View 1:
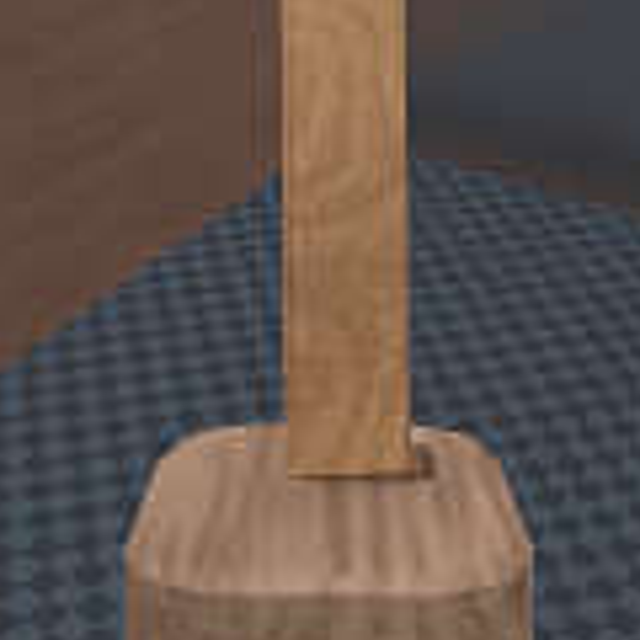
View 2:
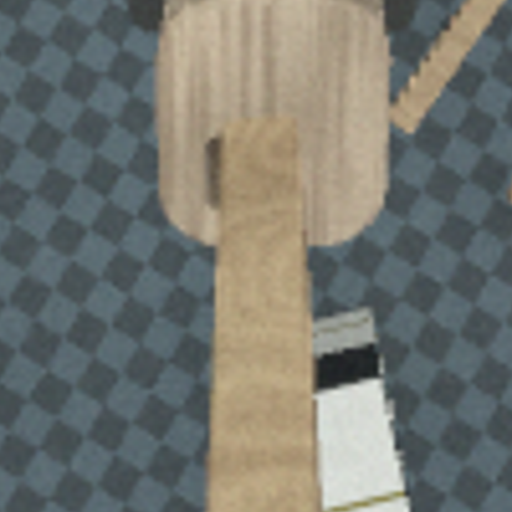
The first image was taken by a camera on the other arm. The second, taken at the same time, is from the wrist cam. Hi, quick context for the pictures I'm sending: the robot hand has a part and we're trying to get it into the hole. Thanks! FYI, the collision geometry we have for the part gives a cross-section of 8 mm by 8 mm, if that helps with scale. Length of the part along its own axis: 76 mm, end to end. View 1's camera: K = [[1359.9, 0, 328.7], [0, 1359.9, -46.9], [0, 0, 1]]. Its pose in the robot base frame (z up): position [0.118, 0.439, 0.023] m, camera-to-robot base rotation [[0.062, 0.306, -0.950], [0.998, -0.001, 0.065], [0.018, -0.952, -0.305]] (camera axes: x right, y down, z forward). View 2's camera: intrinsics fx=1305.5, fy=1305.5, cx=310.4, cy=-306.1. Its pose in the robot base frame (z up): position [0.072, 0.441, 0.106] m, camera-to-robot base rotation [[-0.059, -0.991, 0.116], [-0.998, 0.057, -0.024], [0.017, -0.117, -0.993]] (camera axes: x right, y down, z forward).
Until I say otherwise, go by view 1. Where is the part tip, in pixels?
(345,461)

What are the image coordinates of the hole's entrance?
(368,461)

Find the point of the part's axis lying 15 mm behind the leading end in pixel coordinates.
(343,240)

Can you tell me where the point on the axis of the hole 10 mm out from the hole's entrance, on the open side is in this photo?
(368,318)

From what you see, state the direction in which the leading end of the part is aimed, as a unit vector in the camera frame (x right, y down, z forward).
[0.01, 1.00, -0.05]

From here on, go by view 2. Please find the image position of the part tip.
(262,147)

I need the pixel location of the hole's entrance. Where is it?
(246,173)

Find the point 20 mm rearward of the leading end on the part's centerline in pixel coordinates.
(263,273)

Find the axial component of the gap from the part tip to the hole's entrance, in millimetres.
1.2

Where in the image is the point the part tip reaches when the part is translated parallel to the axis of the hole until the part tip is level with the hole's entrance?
(262,141)

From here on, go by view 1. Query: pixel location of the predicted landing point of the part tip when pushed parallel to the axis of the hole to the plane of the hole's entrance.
(345,479)

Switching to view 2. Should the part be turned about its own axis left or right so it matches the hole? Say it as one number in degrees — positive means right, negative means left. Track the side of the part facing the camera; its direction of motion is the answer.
6

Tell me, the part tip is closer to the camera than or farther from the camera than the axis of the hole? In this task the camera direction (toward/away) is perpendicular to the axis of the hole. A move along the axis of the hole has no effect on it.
closer

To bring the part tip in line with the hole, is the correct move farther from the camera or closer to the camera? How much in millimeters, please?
3.9 mm farther

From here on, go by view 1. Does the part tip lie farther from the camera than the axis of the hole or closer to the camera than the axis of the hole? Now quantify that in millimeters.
3.9 mm closer
